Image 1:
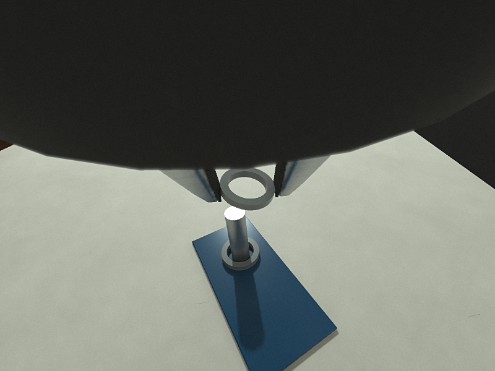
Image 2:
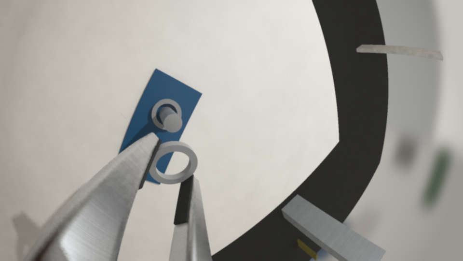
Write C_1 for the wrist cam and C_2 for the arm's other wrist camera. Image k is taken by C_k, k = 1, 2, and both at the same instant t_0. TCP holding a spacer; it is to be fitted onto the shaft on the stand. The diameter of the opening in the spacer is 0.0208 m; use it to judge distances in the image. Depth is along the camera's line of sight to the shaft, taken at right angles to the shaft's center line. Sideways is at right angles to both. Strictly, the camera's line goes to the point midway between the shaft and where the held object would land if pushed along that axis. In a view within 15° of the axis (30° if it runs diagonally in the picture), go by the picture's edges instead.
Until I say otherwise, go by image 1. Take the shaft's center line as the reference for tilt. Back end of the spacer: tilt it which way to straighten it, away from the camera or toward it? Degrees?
Away from the camera, 9°

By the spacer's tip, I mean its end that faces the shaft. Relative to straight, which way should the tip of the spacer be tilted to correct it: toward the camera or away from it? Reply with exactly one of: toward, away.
toward

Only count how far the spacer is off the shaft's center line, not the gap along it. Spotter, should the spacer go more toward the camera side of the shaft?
No

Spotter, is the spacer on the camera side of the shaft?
Yes

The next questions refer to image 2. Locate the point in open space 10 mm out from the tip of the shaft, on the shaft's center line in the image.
x=175, y=126

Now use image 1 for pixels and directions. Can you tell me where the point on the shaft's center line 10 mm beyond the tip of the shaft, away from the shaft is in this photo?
x=233, y=201

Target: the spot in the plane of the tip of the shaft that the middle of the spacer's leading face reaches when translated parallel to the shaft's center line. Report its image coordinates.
x=250, y=227

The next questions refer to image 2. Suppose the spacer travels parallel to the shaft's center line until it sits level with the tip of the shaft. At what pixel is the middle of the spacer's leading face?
x=166, y=145

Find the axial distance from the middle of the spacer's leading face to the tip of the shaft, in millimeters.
28.8 mm

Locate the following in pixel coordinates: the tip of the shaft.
x=173, y=123

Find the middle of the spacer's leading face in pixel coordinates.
x=172, y=161

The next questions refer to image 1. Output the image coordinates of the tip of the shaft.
x=234, y=212

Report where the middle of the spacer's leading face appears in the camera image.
x=246, y=189

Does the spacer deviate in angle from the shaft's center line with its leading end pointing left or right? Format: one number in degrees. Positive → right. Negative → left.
-11

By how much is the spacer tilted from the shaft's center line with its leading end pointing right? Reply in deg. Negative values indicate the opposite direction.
-11
